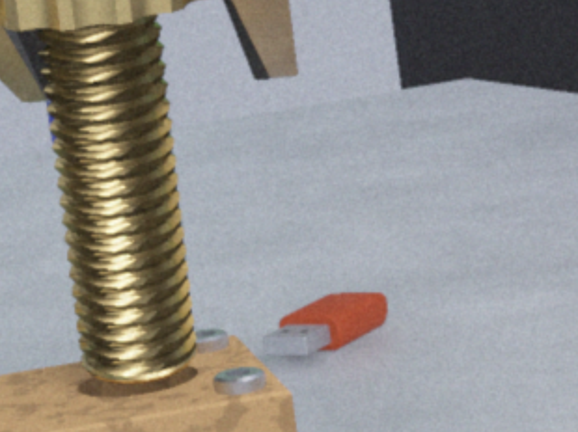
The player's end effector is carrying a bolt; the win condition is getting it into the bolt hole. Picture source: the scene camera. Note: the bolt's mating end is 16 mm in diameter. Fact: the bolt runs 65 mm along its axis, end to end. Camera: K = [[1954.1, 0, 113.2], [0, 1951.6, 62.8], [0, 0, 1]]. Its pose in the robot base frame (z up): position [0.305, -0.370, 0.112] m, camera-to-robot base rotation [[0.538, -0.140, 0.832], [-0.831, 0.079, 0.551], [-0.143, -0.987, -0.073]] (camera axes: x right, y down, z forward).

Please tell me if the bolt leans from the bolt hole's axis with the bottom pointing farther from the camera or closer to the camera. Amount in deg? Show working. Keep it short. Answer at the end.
If it were straight, the bolt would be seen about 77° from end-on
It's seen about 63° from end-on
Its back end leans 77 - 63 = 14° closer to the camera, so its bottom points farther from the camera
So: 14° farther
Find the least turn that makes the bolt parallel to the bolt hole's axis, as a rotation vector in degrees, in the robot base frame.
[-9, 11, 0]
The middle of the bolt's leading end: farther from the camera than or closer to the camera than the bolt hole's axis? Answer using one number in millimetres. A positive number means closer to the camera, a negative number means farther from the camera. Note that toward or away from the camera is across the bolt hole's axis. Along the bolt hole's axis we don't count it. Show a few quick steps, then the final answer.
Bottom at (139, 357), bolt hole at (137, 380)
Gap along the axis ≈ 3.6 mm
Pushed straight in, it lands at (143, 383)
Its miss has a component of 4.5 px closer to the camera
Scale that way ≈ 1.76 px/mm
Offset = 4.5 / 1.76 = 2.6 mm
So: +2.6
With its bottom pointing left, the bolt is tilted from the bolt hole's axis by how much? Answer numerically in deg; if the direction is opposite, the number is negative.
+1
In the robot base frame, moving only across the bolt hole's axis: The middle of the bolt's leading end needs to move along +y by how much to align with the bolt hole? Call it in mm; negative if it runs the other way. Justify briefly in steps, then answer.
Move right ≈ -0.7 mm, along [0.56, -0.83, 0.00]
Move farther from the camera ≈ 2.5 mm, along [0.83, 0.56, 0.00]
y: -0.7 × -0.83 + 2.5 × 0.56 = 2.0 mm
So: +2.0
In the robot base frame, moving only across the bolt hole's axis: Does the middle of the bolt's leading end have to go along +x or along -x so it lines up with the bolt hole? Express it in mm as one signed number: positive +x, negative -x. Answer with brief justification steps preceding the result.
Move right ≈ -0.7 mm, along [0.56, -0.83, 0.00]
Move farther from the camera ≈ 2.5 mm, along [0.83, 0.56, 0.00]
x: -0.7 × 0.56 + 2.5 × 0.83 = 1.7 mm
So: +1.7
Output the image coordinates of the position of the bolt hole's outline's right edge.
(198, 371)
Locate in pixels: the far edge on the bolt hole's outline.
(135, 366)
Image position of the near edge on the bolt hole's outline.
(139, 394)
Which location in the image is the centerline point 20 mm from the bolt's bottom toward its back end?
(122, 220)
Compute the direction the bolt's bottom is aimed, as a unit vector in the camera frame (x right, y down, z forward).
[0.11, 0.94, 0.32]
